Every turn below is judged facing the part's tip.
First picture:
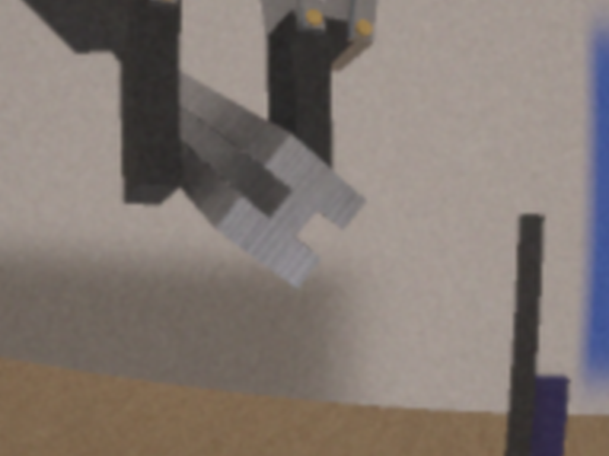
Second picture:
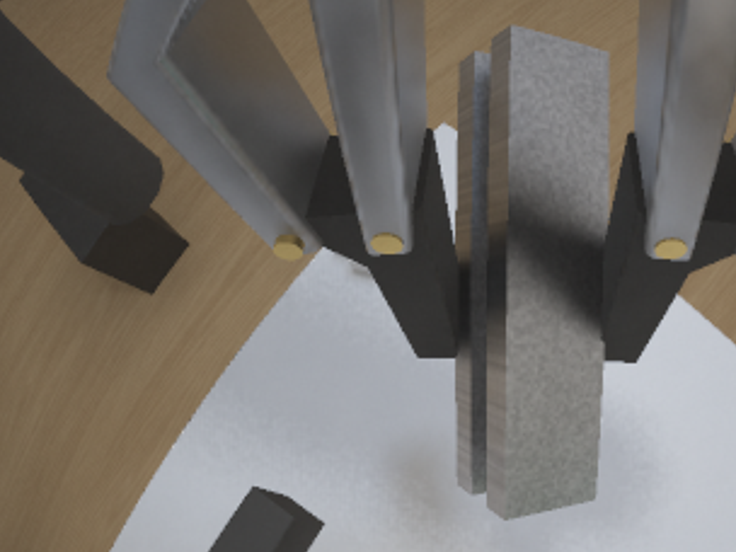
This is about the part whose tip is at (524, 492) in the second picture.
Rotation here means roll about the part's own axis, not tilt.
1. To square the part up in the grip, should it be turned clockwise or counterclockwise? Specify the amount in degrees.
Counterclockwise, 31°
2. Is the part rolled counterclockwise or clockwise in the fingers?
Clockwise
